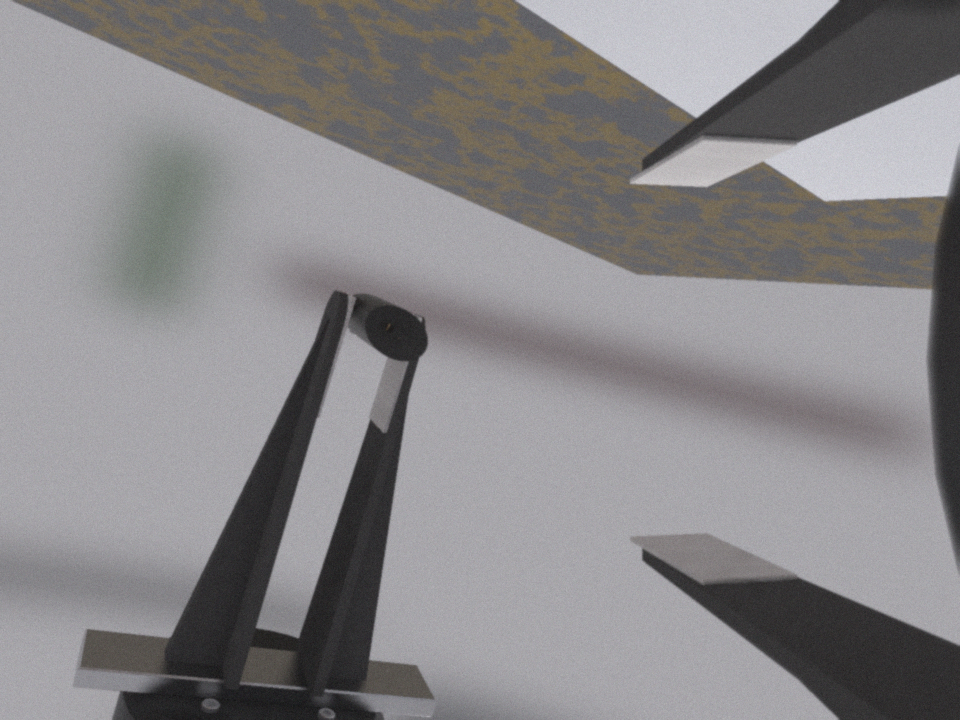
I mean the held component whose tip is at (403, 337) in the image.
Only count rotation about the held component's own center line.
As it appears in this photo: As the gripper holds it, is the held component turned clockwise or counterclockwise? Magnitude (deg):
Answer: clockwise, 16.3°
